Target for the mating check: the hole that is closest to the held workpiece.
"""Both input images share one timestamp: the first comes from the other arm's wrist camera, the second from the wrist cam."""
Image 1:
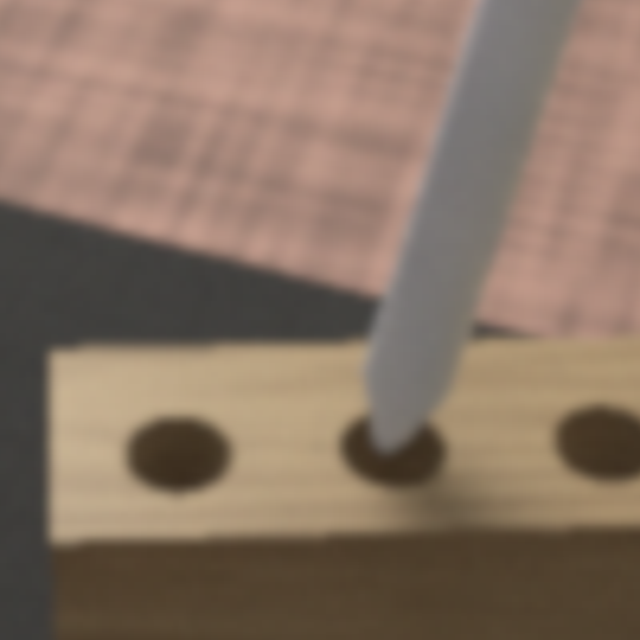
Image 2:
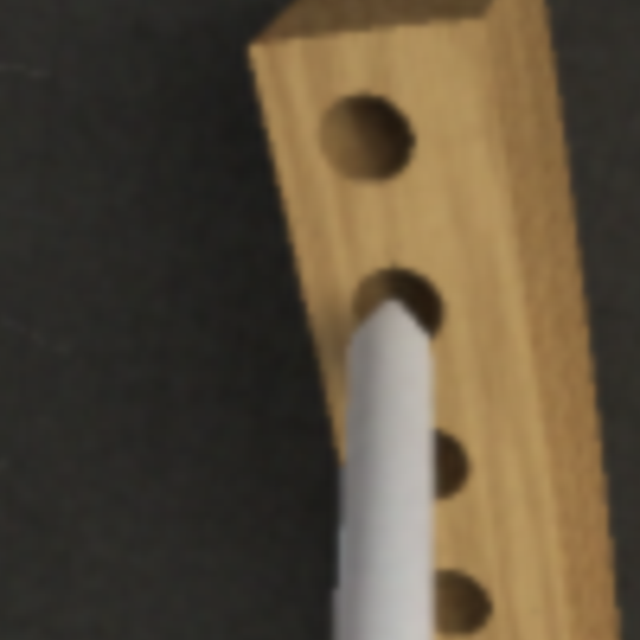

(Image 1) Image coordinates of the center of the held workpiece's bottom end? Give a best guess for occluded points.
(385, 443)

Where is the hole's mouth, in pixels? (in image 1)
(393, 448)

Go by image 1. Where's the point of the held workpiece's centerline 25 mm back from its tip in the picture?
(447, 253)

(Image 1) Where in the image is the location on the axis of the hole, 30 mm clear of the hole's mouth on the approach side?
(408, 240)

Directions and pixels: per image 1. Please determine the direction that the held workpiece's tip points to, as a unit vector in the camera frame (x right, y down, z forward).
[-0.22, 0.83, 0.52]

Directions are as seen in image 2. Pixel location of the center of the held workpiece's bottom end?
(391, 307)

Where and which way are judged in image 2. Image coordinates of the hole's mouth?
(398, 309)

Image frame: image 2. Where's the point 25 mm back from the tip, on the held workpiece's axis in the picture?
(388, 437)

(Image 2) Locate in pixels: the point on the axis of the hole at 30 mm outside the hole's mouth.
(348, 424)

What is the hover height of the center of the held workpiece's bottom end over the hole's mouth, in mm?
1.3

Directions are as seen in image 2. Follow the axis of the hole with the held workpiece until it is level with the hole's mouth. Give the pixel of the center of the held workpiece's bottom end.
(393, 302)

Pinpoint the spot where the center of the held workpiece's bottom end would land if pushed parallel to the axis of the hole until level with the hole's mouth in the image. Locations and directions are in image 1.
(385, 452)

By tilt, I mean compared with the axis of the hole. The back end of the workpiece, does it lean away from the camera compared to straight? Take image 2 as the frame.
Yes

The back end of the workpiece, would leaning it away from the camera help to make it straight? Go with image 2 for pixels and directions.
No

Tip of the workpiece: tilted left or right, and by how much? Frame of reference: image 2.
Left by 13°

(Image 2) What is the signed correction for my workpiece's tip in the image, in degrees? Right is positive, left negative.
13°

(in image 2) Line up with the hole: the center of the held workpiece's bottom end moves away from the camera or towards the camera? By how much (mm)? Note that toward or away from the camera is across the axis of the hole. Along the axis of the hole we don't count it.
0.5 mm away
